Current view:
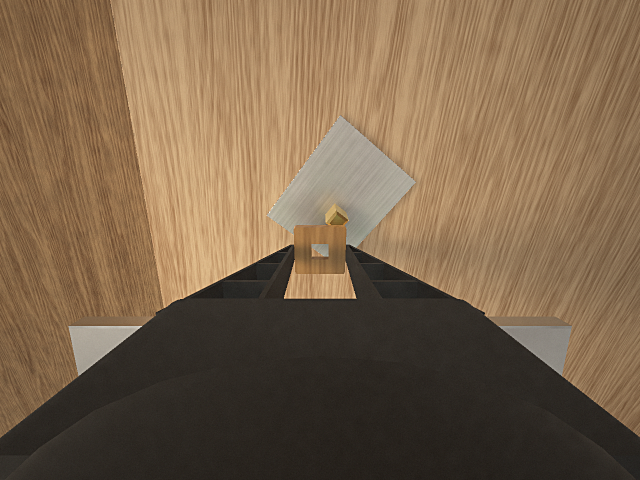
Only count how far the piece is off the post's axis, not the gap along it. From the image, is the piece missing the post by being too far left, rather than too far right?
Yes

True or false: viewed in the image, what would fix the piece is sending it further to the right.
True

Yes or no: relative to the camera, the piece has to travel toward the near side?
Yes
